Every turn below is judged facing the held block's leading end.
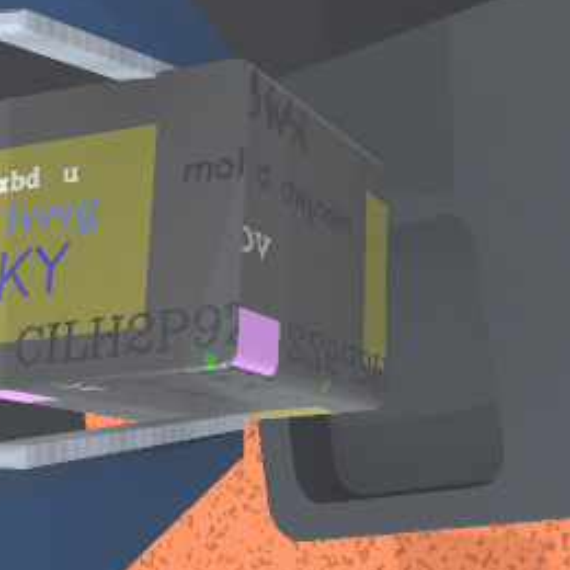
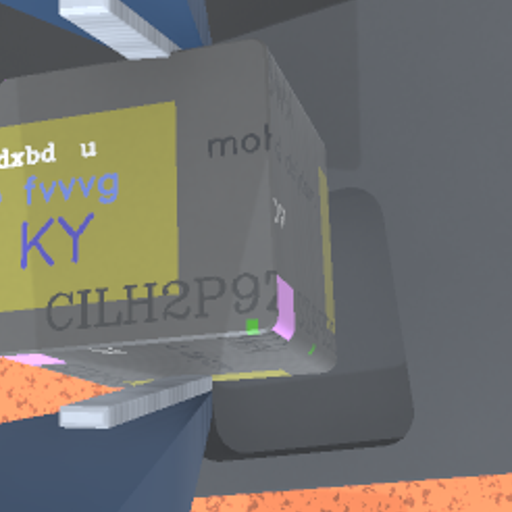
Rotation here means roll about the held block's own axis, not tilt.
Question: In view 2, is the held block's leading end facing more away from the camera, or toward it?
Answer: away

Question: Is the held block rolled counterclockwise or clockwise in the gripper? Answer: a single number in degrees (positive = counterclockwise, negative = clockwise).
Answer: -6

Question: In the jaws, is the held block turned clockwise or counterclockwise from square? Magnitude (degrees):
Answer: 6° clockwise
